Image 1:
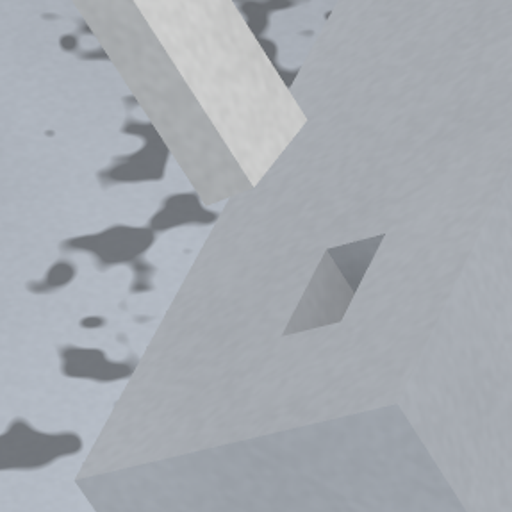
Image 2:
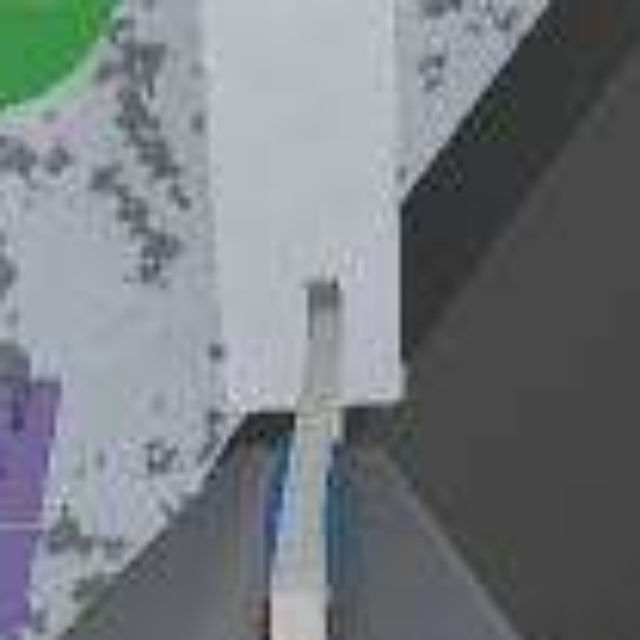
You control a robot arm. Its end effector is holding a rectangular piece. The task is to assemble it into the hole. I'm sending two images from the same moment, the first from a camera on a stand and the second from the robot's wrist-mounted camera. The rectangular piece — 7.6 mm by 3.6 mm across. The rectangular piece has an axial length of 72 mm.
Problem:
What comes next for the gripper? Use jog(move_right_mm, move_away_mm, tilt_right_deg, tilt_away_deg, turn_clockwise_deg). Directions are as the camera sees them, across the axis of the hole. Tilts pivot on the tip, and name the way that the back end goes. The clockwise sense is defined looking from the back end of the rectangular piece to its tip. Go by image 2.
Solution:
jog(-0.1, 0.0, 5, 8, -1)
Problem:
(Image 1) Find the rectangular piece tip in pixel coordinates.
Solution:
(257, 162)
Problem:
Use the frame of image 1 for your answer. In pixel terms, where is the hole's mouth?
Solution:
(333, 284)
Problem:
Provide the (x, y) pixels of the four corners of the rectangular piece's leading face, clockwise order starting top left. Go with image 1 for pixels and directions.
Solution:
(260, 139), (307, 120), (254, 187), (206, 206)
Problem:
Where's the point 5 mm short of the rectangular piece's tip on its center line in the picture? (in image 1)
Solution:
(210, 90)
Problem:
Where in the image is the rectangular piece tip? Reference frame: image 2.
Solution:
(329, 339)
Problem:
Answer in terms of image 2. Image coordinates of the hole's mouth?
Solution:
(323, 309)
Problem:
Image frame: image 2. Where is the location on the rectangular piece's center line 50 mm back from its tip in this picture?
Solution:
(309, 514)
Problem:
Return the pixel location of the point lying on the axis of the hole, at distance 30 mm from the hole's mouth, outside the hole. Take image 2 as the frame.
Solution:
(341, 421)
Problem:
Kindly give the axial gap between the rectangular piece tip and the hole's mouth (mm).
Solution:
9 mm
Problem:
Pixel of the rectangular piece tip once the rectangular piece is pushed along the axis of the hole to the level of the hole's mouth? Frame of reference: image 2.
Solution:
(324, 309)
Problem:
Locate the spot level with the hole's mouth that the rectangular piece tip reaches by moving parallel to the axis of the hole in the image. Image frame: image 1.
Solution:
(334, 284)
